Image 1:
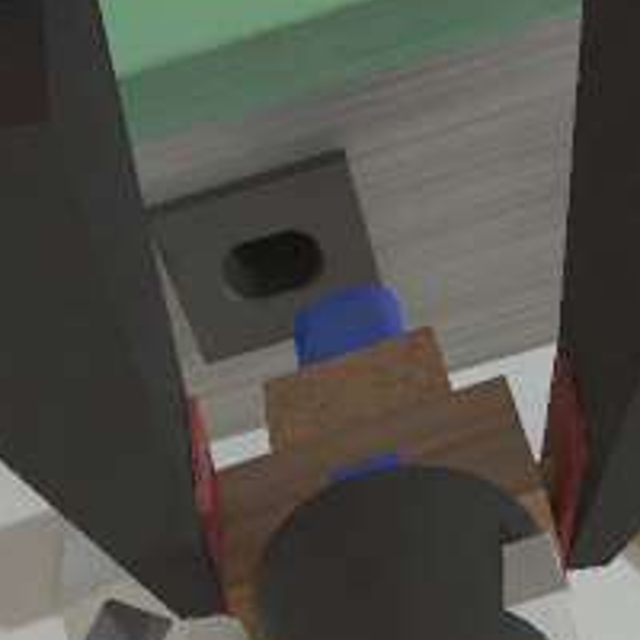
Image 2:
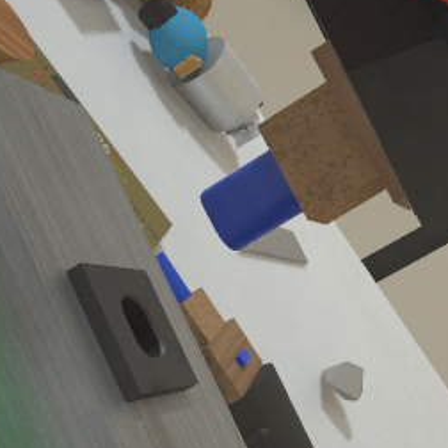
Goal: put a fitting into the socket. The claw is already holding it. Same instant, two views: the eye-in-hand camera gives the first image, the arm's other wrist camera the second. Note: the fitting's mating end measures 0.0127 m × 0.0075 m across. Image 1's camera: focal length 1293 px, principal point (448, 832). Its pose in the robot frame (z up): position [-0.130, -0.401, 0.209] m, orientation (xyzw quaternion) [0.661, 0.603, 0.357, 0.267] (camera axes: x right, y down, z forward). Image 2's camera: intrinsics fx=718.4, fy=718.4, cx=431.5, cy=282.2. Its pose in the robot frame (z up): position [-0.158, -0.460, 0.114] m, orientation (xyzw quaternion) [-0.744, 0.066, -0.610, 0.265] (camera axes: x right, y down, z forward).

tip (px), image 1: (345, 319)
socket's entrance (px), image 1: (272, 268)
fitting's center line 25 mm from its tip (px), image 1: (371, 441)
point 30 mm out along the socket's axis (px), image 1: (289, 402)
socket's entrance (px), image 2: (143, 326)
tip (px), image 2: (219, 222)
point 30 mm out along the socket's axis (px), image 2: (276, 251)
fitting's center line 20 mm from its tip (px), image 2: (310, 166)
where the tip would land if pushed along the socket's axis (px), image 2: (110, 285)
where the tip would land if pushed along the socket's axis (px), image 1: (326, 215)
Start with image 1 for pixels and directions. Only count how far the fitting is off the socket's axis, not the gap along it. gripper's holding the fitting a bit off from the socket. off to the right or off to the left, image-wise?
to the right
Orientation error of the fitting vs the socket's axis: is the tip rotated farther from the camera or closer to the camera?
farther
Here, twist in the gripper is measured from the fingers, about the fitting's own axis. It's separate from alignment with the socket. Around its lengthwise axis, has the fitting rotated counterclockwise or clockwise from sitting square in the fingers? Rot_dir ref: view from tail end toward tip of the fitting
counterclockwise
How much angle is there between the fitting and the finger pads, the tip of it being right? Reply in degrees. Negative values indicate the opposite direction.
0
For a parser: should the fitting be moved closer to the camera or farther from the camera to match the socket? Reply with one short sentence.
It should be moved farther from the camera.
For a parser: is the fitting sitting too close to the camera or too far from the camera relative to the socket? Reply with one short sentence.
It is too close to the camera.
